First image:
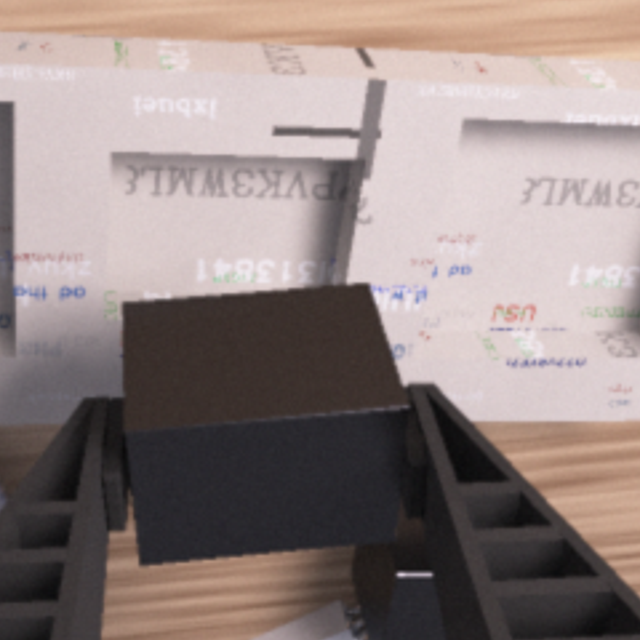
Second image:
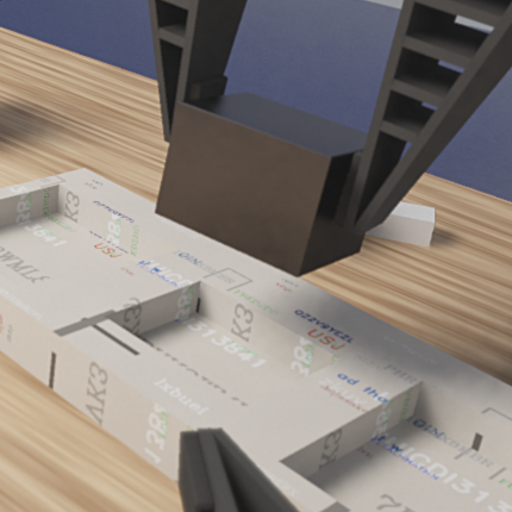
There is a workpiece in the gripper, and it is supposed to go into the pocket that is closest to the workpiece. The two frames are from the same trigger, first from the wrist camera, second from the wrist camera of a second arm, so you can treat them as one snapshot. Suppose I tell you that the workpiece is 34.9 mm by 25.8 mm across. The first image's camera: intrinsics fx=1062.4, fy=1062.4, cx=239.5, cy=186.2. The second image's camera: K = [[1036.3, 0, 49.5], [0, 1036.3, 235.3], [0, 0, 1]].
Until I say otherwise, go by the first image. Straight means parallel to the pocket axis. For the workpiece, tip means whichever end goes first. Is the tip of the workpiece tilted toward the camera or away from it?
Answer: toward

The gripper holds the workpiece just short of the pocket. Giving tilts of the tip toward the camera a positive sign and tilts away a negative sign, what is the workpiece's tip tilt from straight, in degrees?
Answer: +6°

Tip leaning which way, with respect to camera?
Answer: Toward the camera.

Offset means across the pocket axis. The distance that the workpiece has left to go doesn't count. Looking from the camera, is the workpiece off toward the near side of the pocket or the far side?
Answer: Far side

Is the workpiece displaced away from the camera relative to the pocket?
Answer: Yes

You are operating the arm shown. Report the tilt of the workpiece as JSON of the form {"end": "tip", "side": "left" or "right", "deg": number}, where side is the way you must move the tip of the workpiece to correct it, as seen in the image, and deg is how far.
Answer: {"end": "tip", "side": "left", "deg": 2}

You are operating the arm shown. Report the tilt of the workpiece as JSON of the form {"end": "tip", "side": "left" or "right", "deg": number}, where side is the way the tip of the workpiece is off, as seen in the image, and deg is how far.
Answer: {"end": "tip", "side": "right", "deg": 2}

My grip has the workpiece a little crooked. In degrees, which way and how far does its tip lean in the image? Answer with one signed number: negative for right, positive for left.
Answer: -2°

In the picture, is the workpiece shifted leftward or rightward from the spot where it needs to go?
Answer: It's shifted leftward.

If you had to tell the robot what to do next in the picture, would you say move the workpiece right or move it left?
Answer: I'd say move it right.

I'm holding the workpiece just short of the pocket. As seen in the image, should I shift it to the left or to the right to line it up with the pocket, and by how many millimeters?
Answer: To the right, 1.4 mm

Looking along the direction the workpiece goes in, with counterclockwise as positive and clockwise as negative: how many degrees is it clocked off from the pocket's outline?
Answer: 7°

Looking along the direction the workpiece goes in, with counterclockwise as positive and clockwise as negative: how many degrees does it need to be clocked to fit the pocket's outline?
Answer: -7°

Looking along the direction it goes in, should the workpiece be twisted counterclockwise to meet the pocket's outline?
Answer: No.
